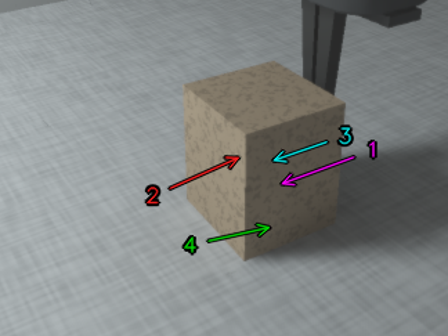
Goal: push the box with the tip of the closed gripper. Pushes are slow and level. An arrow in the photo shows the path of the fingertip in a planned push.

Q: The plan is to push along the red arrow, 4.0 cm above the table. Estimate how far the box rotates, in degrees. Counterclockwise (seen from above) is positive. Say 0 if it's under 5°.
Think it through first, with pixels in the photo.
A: The push goes from [170, 188] to [237, 158].
In the photo, it goes mostly right.
The center of mass is at [260, 154]. Projected to the push's height, it's at [260, 149].
The push's line passes through the center of mass.
Pushing right, through the center of mass, slides it with almost no turn.
Answer: 0
